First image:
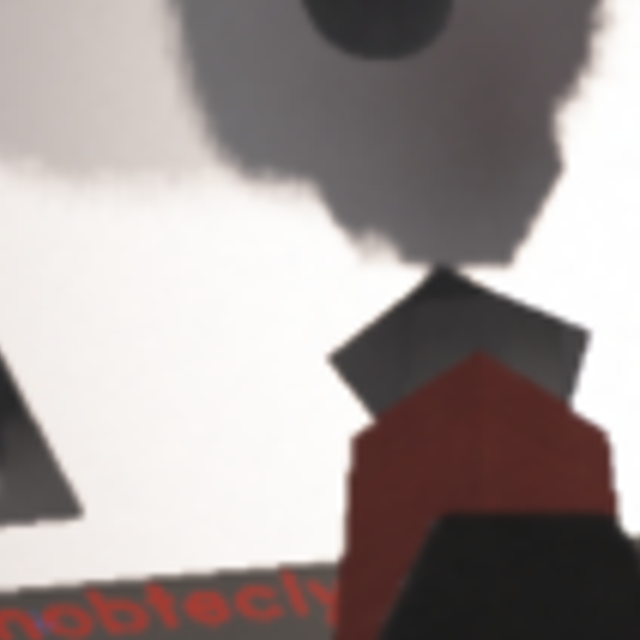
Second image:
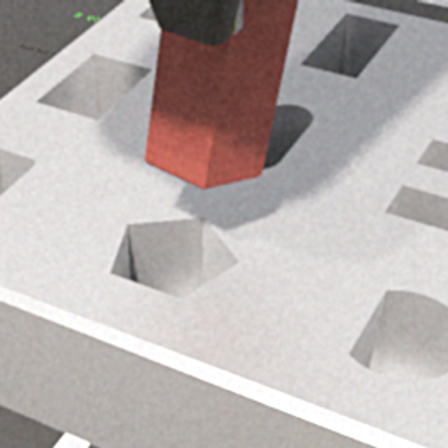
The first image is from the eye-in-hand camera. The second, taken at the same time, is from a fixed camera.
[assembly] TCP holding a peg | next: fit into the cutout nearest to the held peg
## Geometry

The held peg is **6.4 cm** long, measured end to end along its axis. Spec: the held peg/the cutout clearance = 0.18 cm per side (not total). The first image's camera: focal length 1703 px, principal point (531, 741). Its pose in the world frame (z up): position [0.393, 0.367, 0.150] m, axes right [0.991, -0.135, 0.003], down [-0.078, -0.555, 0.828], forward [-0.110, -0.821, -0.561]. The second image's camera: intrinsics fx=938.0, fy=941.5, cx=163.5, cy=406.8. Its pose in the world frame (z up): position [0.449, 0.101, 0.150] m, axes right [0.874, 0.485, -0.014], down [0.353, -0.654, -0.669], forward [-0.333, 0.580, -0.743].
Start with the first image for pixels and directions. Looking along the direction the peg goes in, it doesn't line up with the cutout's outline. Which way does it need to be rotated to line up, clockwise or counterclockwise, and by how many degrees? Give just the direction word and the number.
counterclockwise 8
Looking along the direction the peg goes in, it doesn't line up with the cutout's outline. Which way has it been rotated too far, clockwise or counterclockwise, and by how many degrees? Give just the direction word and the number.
clockwise 8
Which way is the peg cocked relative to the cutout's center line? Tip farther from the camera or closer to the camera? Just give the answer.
Farther
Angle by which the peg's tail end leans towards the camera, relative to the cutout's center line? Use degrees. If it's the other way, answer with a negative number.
11
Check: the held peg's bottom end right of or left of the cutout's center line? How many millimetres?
Right, 1.8 mm
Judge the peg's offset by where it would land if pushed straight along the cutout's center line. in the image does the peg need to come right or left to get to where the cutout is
left
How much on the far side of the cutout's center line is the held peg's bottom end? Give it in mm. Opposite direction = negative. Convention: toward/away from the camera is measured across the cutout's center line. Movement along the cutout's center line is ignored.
-7.9
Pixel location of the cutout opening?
(465, 376)
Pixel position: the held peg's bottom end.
(481, 462)
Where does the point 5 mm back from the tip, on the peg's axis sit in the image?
(482, 494)
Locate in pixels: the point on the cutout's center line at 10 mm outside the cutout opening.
(463, 445)
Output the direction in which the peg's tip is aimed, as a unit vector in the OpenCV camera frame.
[-0.04, -0.70, 0.71]
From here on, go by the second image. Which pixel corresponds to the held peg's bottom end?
(202, 163)
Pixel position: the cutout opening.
(172, 254)
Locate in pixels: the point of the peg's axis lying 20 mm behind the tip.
(218, 68)
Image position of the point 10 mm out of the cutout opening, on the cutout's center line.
(171, 216)
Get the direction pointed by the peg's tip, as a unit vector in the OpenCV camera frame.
[-0.13, 0.76, 0.64]
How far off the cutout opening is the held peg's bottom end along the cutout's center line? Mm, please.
19.8 mm
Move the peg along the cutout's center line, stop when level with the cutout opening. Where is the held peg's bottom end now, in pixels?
(200, 239)
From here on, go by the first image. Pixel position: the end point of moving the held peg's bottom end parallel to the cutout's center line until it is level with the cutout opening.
(484, 318)
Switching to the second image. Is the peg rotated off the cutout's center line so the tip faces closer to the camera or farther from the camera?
Closer
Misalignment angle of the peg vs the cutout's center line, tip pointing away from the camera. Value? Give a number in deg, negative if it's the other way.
-8
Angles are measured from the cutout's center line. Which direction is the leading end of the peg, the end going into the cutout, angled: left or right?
left
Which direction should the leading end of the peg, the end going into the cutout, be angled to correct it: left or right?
right
